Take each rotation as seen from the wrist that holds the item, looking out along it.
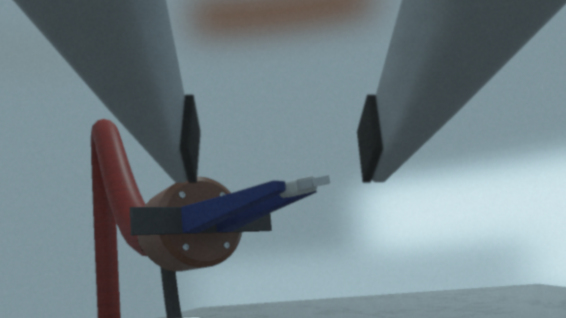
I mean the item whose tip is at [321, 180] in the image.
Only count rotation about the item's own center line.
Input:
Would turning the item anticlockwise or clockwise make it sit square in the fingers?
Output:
anticlockwise
